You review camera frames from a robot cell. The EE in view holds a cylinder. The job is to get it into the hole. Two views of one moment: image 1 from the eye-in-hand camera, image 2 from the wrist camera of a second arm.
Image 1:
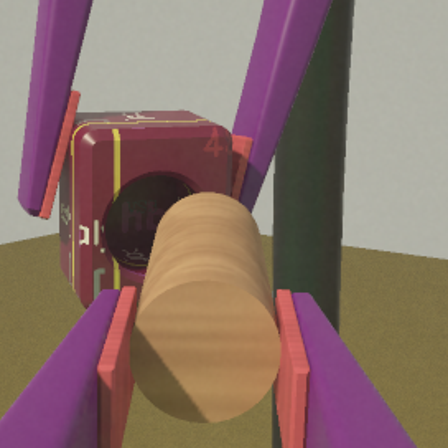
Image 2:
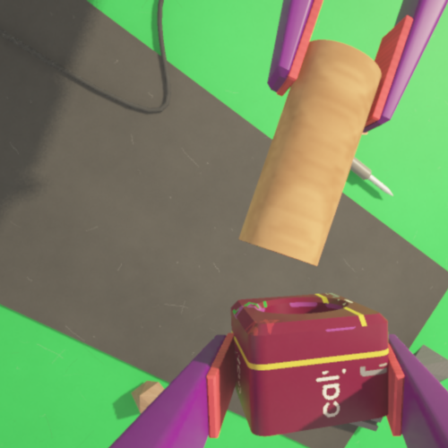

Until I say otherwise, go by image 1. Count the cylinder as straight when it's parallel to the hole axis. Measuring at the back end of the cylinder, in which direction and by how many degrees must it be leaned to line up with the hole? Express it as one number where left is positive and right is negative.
-21°
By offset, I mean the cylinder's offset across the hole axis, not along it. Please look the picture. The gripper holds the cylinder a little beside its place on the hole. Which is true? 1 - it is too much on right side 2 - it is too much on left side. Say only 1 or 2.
1
